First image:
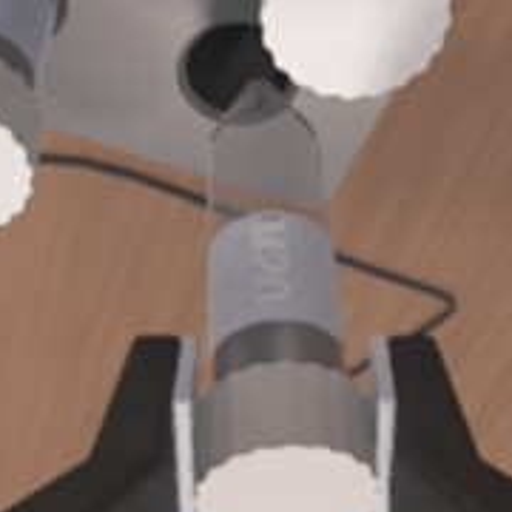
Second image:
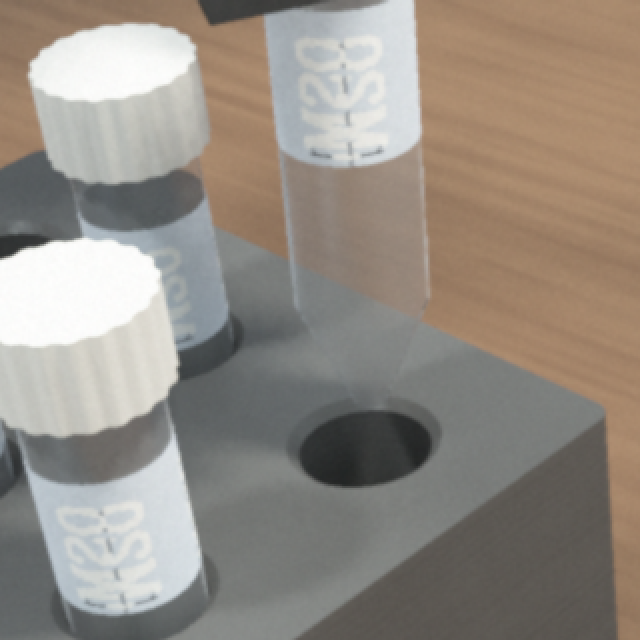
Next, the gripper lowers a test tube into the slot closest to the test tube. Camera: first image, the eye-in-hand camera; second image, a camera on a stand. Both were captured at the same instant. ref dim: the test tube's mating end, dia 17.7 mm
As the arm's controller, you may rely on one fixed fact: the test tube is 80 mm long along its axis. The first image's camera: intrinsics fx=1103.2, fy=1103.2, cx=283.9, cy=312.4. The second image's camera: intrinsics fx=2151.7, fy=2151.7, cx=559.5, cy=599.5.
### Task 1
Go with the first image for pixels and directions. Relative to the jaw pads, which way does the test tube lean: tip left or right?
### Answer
left

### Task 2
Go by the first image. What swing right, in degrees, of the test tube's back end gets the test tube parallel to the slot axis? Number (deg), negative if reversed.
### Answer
-2

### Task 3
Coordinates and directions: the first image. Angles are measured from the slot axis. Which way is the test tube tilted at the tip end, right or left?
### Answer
Left

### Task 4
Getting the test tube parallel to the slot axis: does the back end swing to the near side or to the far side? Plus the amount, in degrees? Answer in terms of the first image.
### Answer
near side, 2°

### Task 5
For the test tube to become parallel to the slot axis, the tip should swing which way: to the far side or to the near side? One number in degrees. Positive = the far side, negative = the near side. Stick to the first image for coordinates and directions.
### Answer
2

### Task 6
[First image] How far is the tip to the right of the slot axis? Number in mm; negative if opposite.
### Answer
4

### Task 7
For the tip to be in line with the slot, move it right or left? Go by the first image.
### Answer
left
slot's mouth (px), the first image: (238, 74)
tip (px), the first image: (259, 89)
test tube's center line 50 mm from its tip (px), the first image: (274, 314)
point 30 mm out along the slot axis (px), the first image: (235, 188)
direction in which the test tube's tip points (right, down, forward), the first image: [-0.06, -0.74, 0.67]
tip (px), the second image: (370, 398)
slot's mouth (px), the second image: (364, 440)
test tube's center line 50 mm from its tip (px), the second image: (342, 51)
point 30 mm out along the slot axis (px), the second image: (335, 248)
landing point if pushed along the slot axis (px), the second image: (374, 425)
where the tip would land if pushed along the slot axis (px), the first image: (259, 74)
